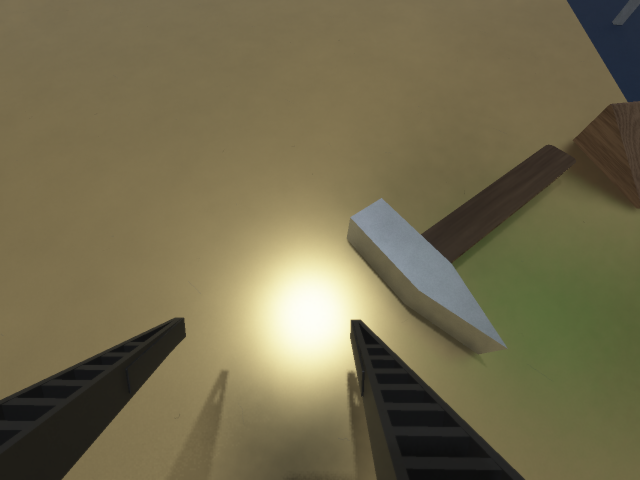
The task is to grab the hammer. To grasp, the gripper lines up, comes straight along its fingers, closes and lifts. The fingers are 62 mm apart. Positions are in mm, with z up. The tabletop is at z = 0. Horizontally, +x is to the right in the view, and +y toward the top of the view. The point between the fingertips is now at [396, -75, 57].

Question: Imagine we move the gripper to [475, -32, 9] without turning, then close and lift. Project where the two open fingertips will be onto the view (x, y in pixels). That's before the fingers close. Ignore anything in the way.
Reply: [366, 271] and [466, 271]

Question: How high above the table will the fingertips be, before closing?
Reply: 9 mm

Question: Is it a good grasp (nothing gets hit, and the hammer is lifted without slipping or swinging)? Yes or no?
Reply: Yes

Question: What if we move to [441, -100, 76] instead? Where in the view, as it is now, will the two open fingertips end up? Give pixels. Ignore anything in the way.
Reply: [296, 413] and [538, 416]

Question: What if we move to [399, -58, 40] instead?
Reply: [217, 296] and [350, 297]

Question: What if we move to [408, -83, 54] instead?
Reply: [215, 352] and [383, 354]

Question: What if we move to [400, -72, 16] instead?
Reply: [231, 336] and [349, 337]

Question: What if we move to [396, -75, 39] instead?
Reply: [203, 334] and [346, 336]

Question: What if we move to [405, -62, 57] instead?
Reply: [215, 293] and [370, 294]
